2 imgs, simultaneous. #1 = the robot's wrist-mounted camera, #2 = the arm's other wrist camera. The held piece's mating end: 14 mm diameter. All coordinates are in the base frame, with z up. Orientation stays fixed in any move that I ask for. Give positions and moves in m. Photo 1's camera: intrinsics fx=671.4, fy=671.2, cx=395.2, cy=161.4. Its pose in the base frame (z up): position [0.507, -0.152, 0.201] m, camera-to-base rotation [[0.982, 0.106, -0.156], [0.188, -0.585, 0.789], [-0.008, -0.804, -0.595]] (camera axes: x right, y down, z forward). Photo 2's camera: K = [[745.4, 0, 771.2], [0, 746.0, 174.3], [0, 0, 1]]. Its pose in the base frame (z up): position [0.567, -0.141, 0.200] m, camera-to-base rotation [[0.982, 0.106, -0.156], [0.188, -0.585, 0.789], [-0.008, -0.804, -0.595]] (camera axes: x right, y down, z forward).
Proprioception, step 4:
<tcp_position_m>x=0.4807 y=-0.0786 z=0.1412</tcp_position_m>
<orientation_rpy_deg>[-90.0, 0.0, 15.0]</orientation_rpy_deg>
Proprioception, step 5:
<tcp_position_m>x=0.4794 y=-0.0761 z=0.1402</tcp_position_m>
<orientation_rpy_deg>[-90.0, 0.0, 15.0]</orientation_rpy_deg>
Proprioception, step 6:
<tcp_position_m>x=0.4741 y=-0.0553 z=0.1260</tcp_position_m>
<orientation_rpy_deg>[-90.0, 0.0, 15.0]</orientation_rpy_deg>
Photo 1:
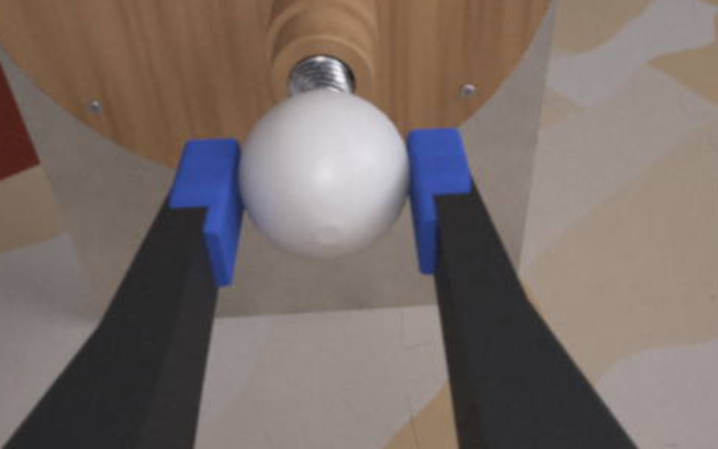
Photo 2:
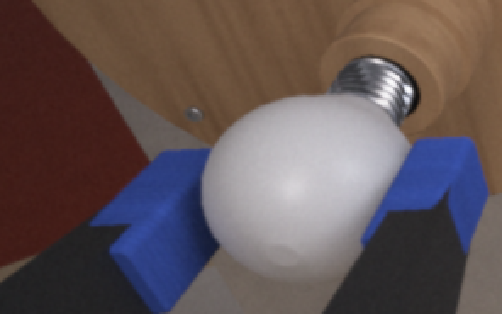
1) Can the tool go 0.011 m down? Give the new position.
x=0.4741 y=-0.0553 z=0.1150
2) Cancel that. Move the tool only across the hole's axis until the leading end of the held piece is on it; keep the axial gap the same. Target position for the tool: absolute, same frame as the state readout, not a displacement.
x=0.4744 y=-0.0552 z=0.1252
